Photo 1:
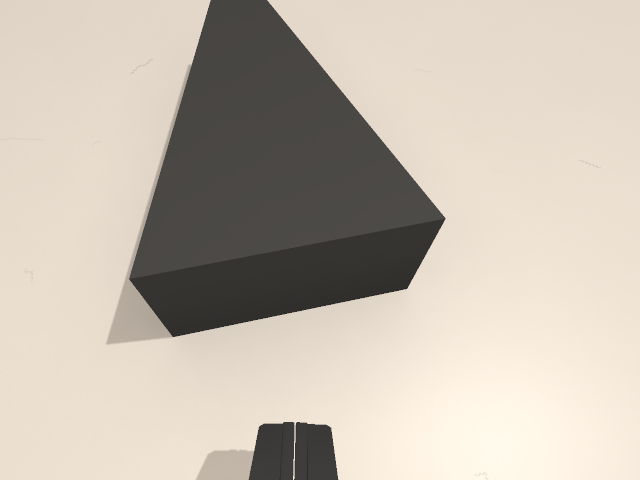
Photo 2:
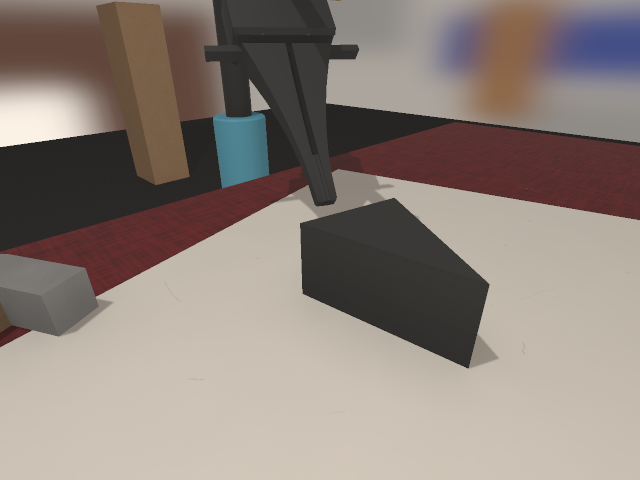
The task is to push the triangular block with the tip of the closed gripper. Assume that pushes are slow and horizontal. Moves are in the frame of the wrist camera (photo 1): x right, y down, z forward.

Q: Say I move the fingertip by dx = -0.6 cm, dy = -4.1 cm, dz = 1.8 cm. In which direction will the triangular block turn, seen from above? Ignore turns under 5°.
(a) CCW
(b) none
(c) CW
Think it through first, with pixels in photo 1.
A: The push goes from (294, 436) to (272, 226).
In photo 1, it goes mostly up.
The center of mass is at (270, 180). Projected to the push's height, it's at (268, 154).
The push's line passes through the center of mass.
Pushing up, through the center of mass, slides it with almost no turn.
Answer: b
